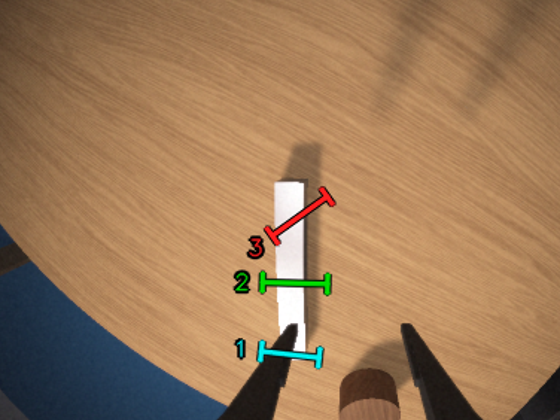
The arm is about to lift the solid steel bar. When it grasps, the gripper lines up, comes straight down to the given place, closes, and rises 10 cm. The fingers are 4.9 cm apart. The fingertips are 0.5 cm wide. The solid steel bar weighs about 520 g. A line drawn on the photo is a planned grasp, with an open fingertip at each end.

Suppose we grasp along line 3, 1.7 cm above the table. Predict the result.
It swings in the fingers, since they grip too far from its center of mass.
